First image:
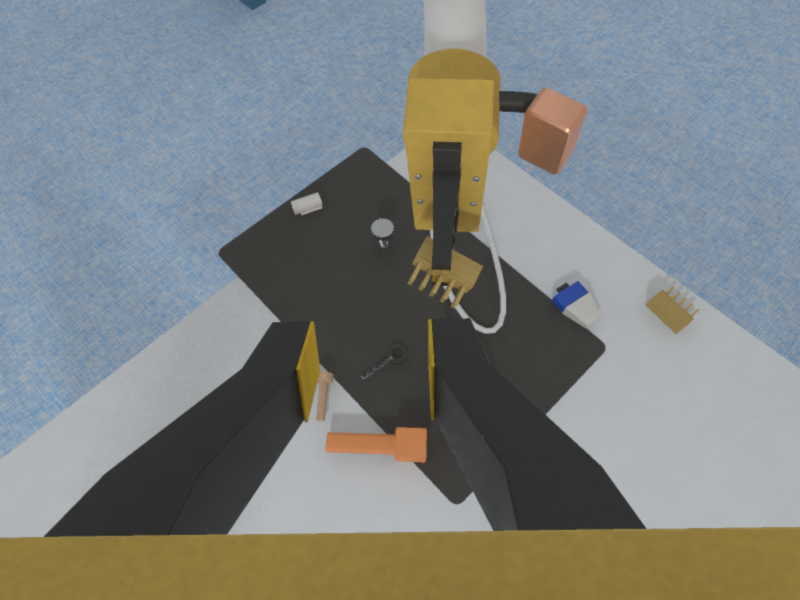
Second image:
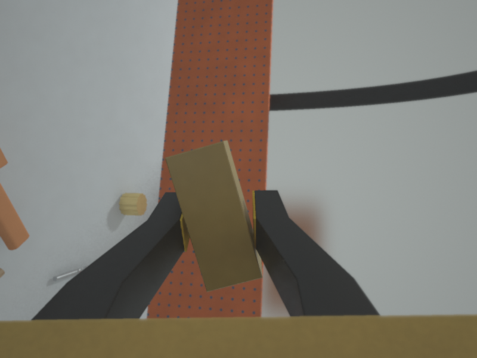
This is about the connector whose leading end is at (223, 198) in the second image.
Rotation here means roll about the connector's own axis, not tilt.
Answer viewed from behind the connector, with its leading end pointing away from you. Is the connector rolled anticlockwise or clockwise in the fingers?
Anticlockwise
